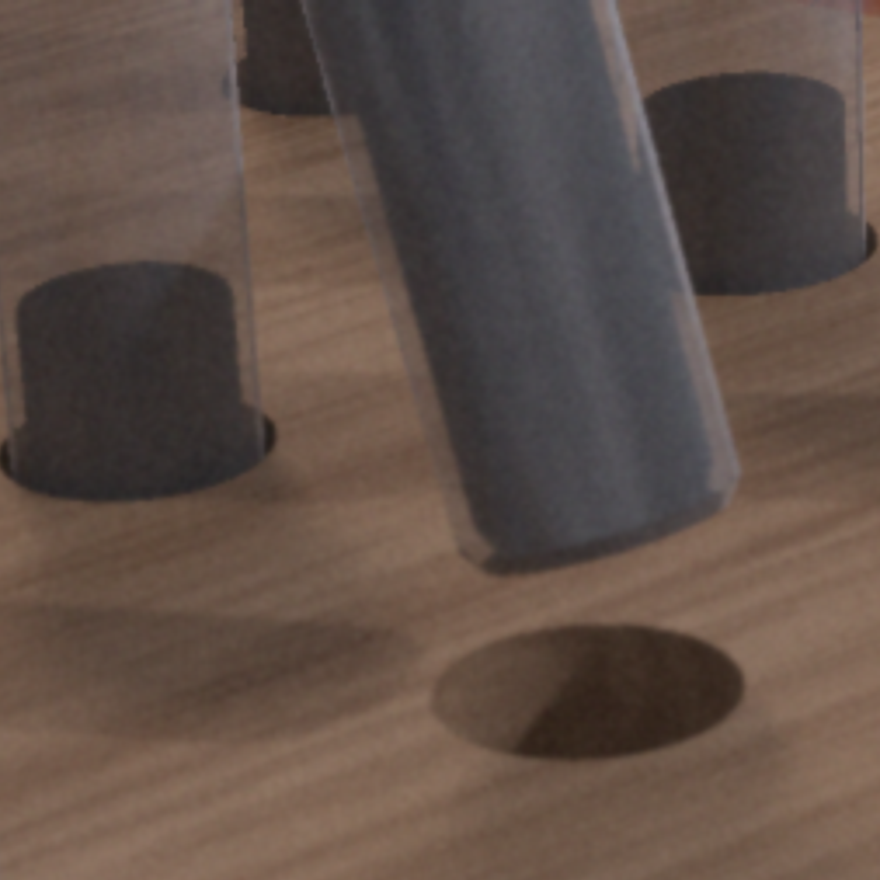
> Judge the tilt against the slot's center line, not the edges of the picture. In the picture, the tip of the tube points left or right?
right

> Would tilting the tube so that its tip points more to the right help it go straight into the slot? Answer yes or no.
no

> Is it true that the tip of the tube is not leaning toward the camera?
No

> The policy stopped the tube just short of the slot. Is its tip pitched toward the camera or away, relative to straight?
Its tip is pitched toward the camera.

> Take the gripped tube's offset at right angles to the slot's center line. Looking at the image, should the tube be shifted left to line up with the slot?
Yes

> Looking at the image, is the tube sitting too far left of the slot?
No

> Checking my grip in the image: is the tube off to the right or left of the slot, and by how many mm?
Right, 1.1 mm
